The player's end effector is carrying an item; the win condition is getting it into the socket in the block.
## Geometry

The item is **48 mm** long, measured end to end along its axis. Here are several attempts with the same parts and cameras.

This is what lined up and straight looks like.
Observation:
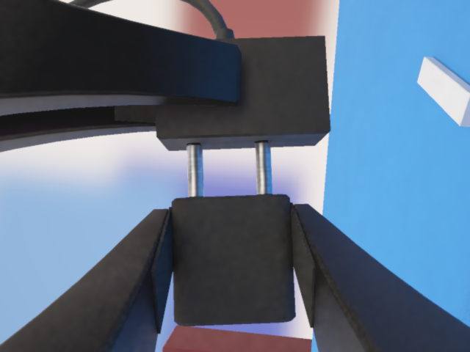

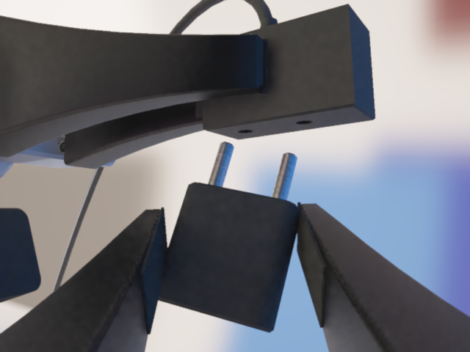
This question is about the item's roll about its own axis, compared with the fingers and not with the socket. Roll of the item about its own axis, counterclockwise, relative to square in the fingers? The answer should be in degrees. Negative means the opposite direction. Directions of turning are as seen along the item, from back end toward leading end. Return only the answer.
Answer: 12
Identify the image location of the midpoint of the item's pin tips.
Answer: [258, 149]
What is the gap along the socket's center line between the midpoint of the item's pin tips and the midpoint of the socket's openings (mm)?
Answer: 6.6 mm

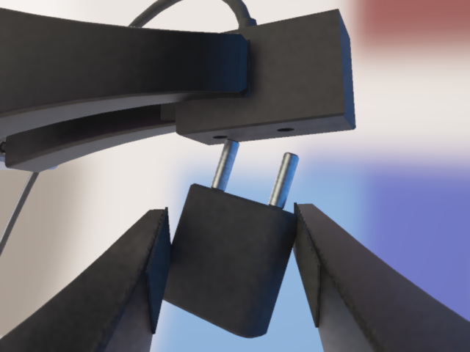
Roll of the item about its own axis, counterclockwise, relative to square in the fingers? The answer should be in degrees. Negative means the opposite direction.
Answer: 30
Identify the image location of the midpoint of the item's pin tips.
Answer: [261, 147]
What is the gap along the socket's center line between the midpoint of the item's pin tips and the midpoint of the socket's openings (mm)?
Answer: 3.7 mm

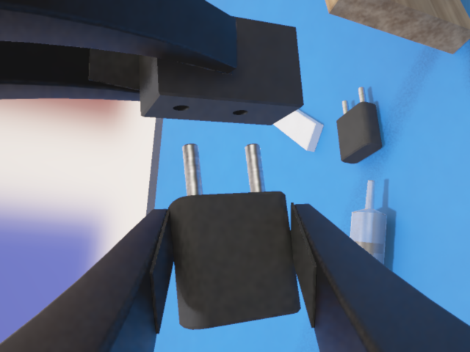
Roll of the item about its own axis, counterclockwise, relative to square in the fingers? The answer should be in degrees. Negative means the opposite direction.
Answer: -23
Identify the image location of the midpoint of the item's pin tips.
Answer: [222, 145]
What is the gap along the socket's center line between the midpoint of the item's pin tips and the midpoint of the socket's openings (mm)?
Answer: 12.1 mm

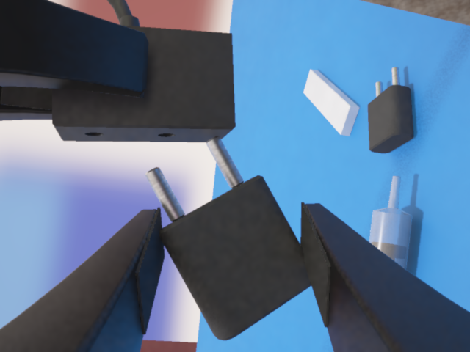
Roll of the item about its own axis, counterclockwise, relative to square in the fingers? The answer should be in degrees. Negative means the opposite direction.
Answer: -16
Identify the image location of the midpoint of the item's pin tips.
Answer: [182, 154]
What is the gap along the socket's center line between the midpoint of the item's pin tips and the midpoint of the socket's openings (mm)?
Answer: 5.3 mm

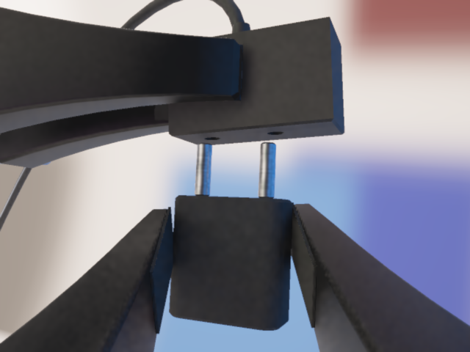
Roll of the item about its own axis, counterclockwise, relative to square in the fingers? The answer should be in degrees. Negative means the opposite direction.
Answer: 22
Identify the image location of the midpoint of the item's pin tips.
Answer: [235, 143]
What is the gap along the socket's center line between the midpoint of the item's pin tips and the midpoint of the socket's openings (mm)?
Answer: 2.3 mm

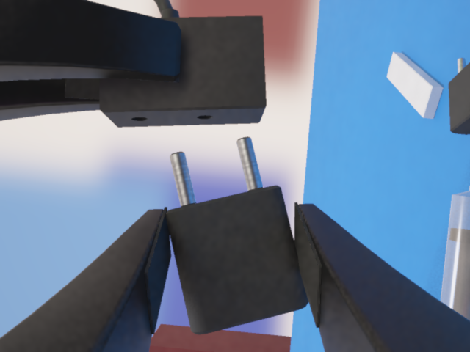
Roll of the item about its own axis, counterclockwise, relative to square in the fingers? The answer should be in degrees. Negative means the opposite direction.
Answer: -3
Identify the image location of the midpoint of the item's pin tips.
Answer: [210, 145]
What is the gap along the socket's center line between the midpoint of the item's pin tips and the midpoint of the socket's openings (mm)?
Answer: 9.5 mm

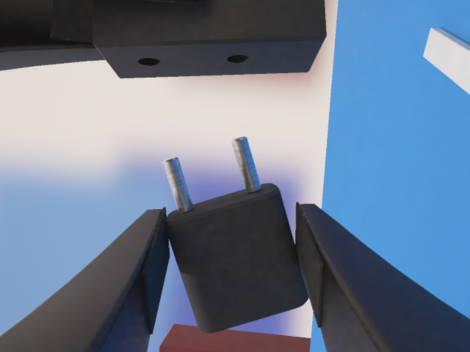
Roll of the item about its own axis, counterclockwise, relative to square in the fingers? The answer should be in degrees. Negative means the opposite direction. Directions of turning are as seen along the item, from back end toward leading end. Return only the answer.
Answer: -2
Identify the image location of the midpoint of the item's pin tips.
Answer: [204, 148]
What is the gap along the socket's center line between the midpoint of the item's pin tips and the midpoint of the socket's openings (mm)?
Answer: 14.8 mm
